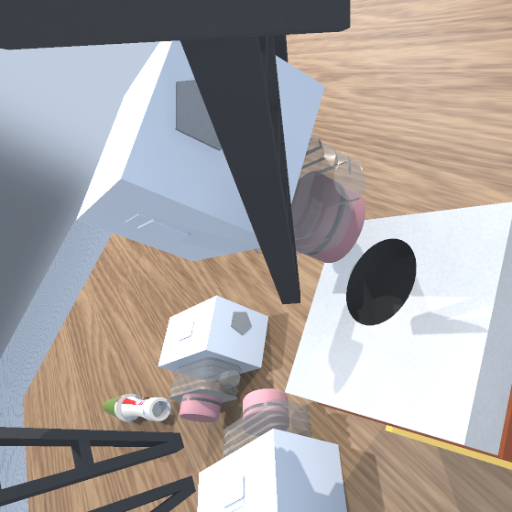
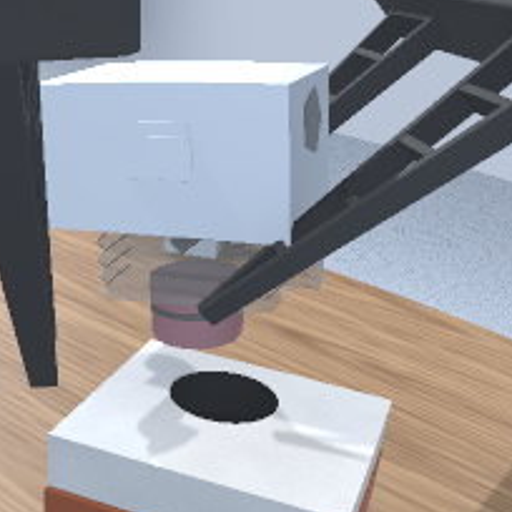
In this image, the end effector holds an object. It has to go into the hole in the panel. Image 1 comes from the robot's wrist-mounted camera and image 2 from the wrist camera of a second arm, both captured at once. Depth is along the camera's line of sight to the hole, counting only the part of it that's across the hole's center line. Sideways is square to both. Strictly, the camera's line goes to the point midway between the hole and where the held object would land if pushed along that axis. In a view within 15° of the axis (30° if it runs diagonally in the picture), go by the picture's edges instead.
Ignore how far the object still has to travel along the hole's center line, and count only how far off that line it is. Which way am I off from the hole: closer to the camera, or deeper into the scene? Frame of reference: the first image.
Deeper into the scene.
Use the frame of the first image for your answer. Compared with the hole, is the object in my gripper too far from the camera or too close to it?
It's too far from the camera.
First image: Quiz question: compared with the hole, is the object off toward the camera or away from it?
Away from it
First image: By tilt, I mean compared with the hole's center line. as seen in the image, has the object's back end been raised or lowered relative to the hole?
it's been lowered.
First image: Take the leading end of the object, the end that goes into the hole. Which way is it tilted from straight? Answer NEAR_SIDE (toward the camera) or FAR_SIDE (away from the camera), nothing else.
NEAR_SIDE
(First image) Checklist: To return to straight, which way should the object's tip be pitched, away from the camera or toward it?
The tip should be pitched 5° away from the camera.
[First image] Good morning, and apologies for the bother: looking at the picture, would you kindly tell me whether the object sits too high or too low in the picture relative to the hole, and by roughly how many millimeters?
Too high, by 7.4 mm
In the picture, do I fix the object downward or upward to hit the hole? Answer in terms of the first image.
Fix it downward in the picture.
